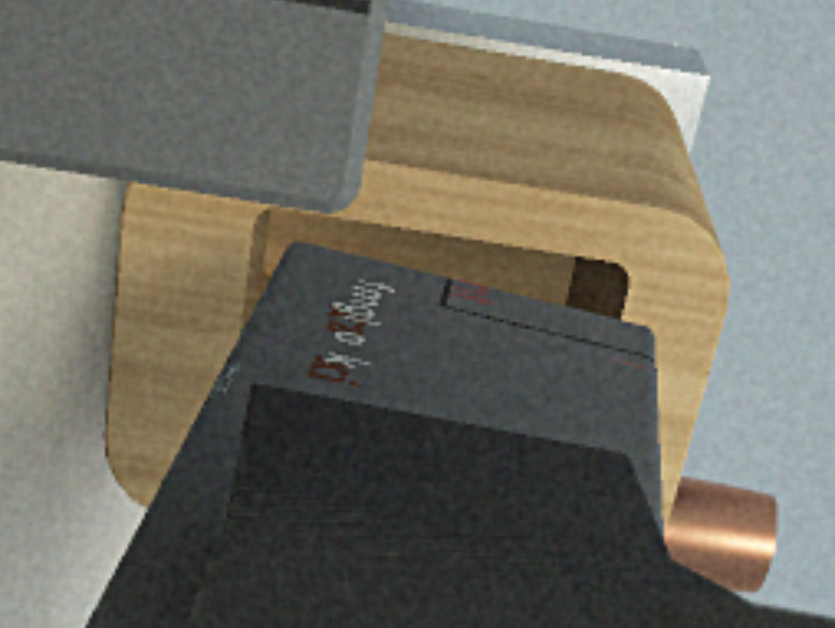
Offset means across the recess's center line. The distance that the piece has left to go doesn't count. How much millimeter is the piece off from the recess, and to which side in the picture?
2.0 mm to the right

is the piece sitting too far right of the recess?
yes

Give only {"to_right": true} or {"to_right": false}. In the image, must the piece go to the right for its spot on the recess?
{"to_right": false}

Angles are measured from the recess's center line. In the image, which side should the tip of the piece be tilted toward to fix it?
Left

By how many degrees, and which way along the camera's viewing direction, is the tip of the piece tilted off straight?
4° away from the camera

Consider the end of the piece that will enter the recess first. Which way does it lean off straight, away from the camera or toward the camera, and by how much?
Away from the camera, 4°

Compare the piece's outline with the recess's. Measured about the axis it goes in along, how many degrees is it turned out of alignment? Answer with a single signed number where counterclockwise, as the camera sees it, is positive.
-3 degrees

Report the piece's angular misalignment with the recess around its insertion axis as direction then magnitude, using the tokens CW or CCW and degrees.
CW 3
